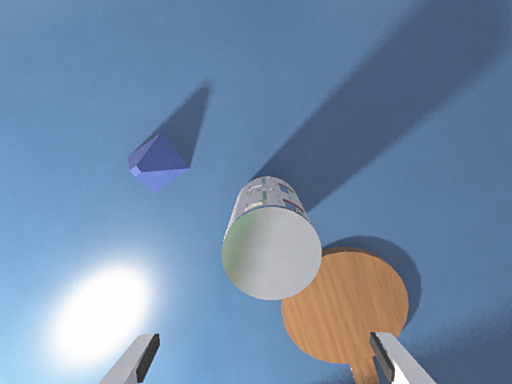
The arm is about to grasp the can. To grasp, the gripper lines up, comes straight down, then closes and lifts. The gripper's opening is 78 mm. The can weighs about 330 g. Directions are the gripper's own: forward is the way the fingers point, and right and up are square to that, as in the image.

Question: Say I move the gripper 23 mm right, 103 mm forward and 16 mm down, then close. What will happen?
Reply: A finger hits the can on the way in.
